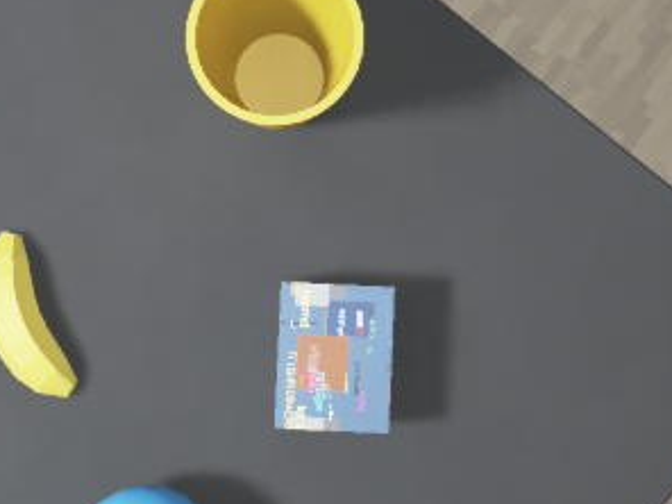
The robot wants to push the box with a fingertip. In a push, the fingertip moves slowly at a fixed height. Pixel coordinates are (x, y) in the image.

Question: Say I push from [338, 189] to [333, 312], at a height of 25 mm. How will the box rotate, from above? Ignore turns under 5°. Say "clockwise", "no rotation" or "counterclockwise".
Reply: no rotation
